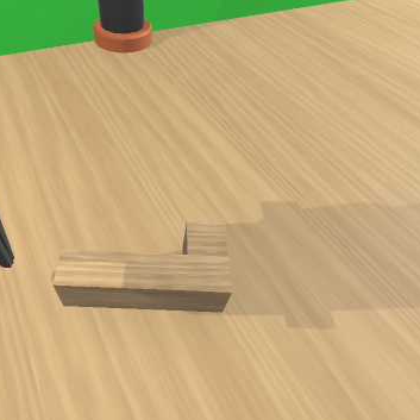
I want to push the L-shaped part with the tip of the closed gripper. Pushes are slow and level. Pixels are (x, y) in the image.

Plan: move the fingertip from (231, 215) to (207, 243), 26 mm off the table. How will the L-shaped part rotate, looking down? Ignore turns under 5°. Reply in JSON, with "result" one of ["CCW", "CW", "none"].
{"result": "CW"}
